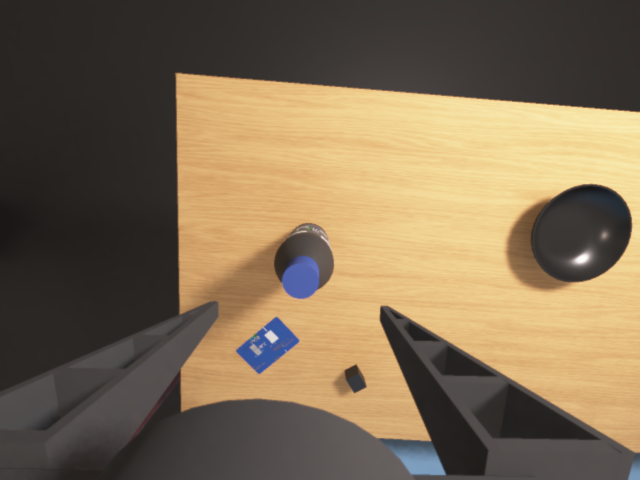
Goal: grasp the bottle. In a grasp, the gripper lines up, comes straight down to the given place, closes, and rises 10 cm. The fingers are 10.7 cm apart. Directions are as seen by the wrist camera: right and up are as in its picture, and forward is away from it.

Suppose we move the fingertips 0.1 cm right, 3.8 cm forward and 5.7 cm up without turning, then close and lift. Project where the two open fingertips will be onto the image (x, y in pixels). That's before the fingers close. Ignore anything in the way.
(238, 226) and (369, 229)

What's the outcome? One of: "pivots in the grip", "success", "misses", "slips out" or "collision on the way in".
misses

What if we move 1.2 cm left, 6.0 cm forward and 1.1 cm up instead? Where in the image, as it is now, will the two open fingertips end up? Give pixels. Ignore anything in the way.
(232, 277) and (350, 280)

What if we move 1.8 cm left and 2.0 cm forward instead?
(204, 301) and (349, 304)

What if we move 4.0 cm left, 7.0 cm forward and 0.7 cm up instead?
(206, 281) and (319, 284)

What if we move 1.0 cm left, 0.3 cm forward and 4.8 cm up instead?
(205, 236) and (363, 240)

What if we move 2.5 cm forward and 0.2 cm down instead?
(232, 302) and (372, 306)

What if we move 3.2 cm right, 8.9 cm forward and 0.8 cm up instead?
(285, 276) and (390, 279)

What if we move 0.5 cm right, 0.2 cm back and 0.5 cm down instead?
(224, 317) and (387, 321)

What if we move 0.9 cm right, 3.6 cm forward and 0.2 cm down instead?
(248, 299) and (380, 302)
